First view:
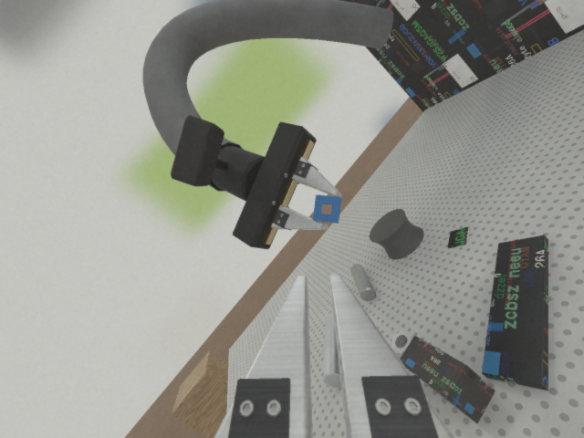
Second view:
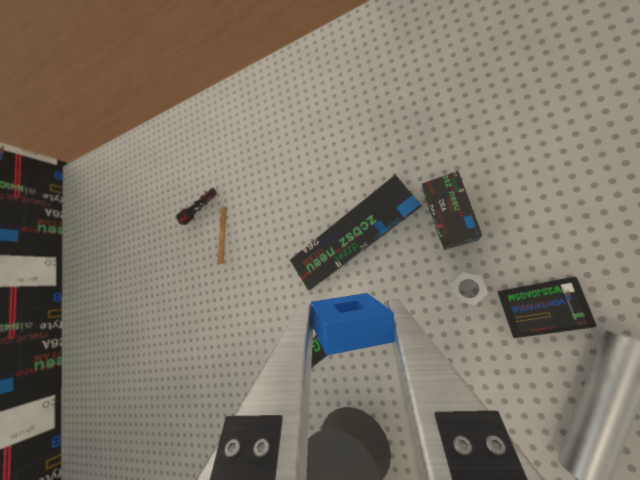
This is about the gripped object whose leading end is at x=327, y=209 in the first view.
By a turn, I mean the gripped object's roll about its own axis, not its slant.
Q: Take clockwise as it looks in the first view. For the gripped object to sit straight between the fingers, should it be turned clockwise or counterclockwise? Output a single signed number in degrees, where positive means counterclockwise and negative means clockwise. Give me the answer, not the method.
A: -16
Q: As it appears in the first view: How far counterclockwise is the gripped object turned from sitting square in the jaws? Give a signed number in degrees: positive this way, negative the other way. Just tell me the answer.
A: +16
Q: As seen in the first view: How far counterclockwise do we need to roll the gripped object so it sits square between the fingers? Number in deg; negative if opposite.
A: -16
